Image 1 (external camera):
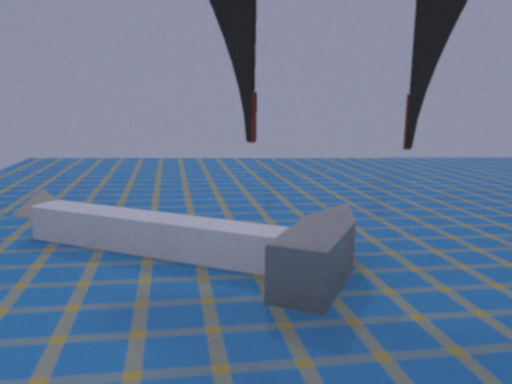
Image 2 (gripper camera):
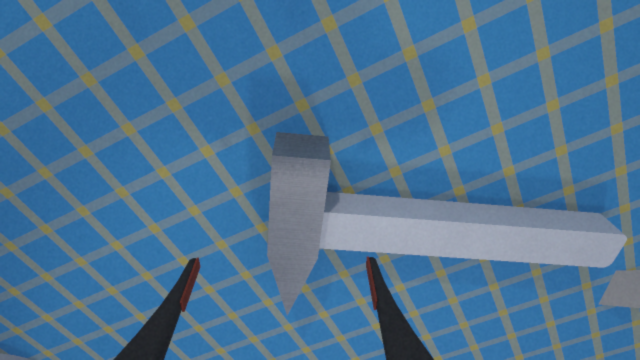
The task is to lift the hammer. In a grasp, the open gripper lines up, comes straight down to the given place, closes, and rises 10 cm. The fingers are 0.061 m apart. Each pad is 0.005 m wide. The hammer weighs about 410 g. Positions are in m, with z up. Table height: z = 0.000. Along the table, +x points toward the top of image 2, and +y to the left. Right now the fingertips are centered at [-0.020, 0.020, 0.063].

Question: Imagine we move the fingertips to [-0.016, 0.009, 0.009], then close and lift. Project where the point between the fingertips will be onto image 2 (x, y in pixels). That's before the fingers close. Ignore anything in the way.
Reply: [312, 177]

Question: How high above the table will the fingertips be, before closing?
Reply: 0.009 m

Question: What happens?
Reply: It's held firmly, and lifts cleanly.

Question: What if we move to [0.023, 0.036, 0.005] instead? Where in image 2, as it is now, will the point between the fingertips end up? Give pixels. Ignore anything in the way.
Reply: [250, 98]

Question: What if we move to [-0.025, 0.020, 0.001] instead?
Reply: [291, 184]

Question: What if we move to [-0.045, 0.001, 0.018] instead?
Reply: [329, 236]

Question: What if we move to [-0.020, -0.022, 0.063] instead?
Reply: [398, 259]
